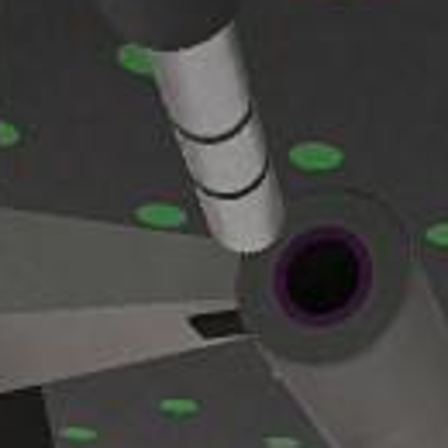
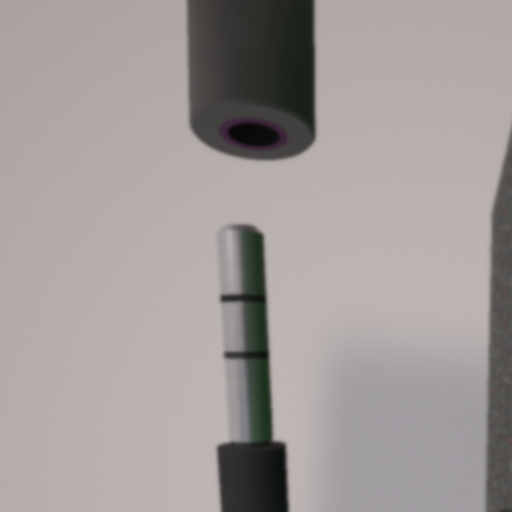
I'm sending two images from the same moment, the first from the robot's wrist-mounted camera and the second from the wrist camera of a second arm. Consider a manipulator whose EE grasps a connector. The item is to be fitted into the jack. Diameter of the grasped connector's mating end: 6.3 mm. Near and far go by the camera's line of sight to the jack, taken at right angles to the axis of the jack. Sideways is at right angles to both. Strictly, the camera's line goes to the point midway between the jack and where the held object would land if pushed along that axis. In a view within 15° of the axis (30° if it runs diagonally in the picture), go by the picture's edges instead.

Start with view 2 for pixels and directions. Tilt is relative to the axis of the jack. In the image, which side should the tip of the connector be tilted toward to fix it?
Right
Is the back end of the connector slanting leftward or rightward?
It slants rightward.
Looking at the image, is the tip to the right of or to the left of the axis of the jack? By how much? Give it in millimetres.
Left, 2.1 mm
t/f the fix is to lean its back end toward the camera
true
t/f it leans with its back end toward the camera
false
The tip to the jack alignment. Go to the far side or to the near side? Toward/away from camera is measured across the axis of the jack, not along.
Far side
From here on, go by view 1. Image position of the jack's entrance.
(322, 277)
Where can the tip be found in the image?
(248, 220)
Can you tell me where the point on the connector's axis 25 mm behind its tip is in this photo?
(186, 26)
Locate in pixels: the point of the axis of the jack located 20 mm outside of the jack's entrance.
(251, 154)
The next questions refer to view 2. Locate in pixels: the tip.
(239, 226)
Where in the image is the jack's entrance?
(253, 134)
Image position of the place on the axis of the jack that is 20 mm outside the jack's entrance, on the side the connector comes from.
(256, 282)
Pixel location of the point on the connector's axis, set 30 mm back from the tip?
(251, 445)
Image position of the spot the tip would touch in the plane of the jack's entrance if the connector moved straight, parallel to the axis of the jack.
(238, 125)
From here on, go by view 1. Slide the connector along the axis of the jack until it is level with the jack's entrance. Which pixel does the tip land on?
(295, 295)
